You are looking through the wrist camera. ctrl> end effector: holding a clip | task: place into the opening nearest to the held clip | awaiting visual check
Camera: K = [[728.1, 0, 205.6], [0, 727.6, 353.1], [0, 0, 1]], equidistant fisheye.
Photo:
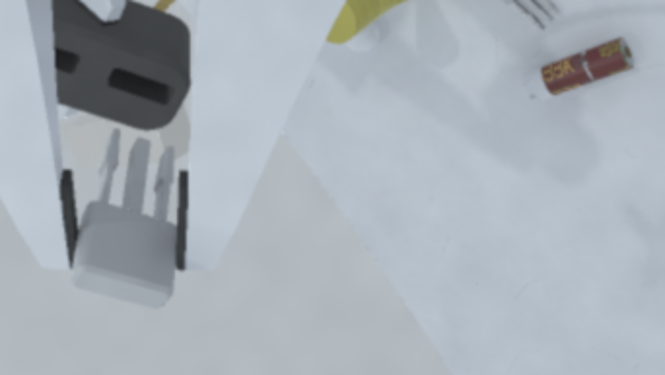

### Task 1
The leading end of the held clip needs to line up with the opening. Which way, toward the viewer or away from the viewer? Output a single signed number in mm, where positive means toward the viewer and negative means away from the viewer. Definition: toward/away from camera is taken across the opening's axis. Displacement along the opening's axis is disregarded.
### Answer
-1.7

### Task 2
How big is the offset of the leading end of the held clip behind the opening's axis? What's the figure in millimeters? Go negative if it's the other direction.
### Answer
-1.7

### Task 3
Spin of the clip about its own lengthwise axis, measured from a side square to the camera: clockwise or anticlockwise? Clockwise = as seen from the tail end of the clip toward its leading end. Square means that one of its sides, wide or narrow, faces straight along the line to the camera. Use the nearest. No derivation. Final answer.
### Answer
Clockwise

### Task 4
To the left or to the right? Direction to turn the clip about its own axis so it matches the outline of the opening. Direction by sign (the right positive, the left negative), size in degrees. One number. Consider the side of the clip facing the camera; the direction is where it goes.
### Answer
+1

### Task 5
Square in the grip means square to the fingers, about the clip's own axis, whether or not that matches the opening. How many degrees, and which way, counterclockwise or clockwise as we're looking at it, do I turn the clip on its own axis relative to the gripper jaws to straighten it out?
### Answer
21 degrees counterclockwise

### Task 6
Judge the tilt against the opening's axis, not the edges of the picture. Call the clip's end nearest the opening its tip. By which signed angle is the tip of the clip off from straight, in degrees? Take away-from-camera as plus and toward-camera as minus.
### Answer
-7°

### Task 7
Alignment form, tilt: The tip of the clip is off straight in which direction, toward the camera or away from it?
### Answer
The tip is off straight by 7° toward the camera.
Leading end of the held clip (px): (140, 144)
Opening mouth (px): (140, 86)
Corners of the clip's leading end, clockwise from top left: (114, 127), (174, 147), (165, 161), (106, 142)
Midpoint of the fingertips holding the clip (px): (127, 261)
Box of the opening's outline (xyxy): [105, 66, 176, 106]
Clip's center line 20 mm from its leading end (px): (132, 206)
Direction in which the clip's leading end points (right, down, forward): [0.04, -0.88, 0.48]
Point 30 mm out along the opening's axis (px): (135, 154)
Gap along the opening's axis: 28.3 mm
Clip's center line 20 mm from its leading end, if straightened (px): (136, 199)
